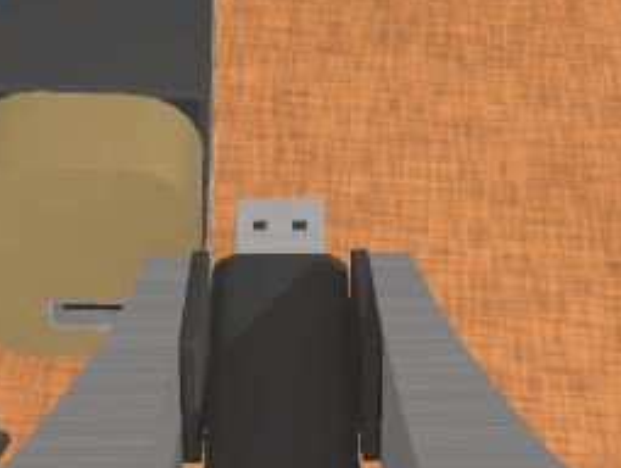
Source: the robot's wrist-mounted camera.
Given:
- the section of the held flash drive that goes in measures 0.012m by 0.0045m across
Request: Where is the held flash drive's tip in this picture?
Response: [279, 208]
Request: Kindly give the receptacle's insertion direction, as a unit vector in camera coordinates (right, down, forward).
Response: [-0.01, -0.67, 0.74]
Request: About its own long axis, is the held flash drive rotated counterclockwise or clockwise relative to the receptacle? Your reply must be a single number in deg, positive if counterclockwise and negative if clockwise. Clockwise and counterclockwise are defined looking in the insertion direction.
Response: 3
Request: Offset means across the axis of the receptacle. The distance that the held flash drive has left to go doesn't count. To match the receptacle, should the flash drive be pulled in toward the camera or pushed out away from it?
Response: Pushed out
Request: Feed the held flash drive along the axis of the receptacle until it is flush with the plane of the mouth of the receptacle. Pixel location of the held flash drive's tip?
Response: [279, 208]
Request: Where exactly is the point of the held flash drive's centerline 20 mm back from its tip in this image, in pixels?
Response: [280, 315]
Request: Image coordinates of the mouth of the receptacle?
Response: [95, 314]
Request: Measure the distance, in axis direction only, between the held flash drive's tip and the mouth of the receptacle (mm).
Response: 0
